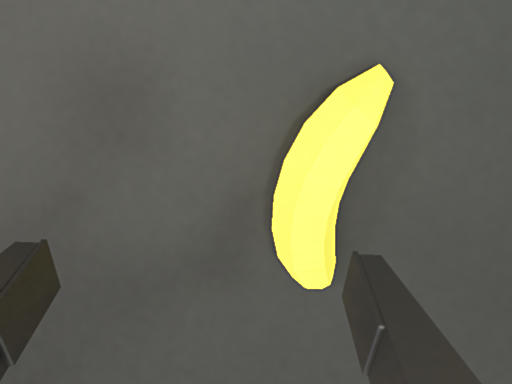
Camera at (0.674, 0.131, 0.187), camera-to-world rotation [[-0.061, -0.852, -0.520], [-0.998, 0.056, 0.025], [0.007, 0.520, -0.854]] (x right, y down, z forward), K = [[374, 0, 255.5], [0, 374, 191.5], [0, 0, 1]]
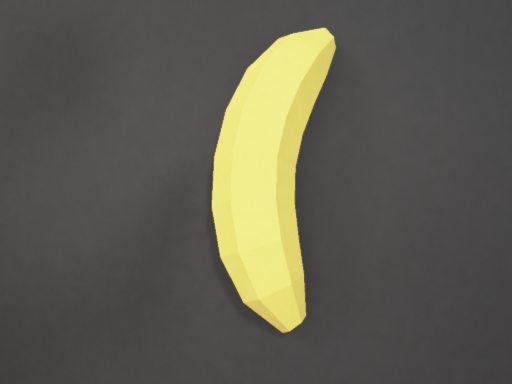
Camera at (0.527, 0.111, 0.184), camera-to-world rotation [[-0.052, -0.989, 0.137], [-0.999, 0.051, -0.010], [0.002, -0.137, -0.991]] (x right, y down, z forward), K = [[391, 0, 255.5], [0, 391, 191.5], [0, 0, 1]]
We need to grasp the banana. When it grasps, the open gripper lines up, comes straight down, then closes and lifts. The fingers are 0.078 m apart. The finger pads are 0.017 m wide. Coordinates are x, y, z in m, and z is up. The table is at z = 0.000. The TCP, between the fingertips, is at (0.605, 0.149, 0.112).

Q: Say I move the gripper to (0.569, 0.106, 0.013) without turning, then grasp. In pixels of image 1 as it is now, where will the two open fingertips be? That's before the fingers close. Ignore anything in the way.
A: (239, 185) and (382, 191)

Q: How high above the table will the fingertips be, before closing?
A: 0.013 m

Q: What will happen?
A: It's held firmly, and lifts cleanly.
